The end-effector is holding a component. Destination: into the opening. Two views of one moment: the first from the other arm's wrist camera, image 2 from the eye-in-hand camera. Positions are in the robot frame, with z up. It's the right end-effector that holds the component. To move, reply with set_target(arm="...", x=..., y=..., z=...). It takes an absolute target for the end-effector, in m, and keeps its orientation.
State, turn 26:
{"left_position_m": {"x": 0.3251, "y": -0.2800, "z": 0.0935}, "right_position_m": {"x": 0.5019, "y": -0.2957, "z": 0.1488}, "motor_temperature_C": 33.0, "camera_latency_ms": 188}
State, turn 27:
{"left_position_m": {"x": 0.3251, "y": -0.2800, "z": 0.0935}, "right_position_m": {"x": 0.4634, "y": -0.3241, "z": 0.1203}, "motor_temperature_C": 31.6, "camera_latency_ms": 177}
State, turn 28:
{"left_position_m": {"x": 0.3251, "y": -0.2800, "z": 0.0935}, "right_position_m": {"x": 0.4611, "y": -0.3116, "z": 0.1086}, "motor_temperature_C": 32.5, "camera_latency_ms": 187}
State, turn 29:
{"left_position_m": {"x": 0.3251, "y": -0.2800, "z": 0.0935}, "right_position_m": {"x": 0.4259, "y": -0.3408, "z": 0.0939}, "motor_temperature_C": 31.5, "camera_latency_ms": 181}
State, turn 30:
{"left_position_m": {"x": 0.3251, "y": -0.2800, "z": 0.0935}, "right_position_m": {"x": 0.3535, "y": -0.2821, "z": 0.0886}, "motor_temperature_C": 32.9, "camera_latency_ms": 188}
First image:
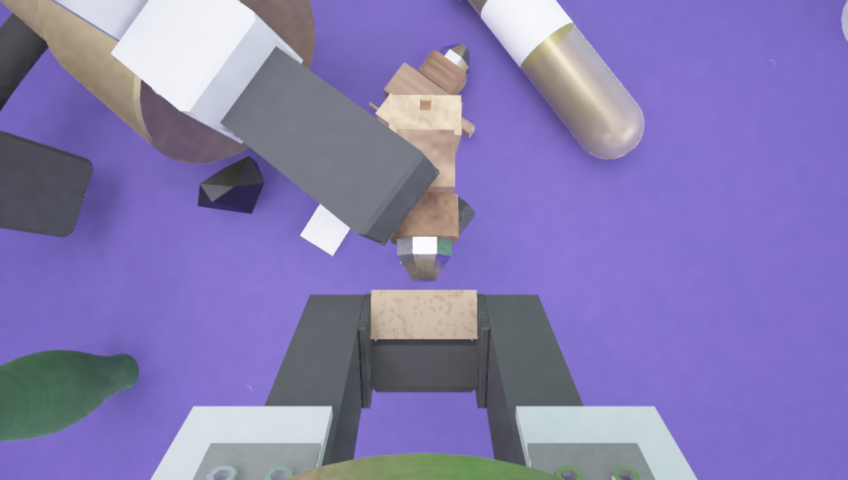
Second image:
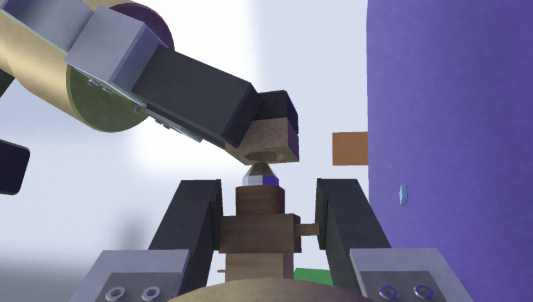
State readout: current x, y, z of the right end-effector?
{"x": 0.3535, "y": -0.2821, "z": 0.0886}

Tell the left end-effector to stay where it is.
set_target(arm="left", x=0.3251, y=-0.2800, z=0.0935)

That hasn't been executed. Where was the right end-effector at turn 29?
{"x": 0.4259, "y": -0.3408, "z": 0.0939}

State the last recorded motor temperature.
32.9 C
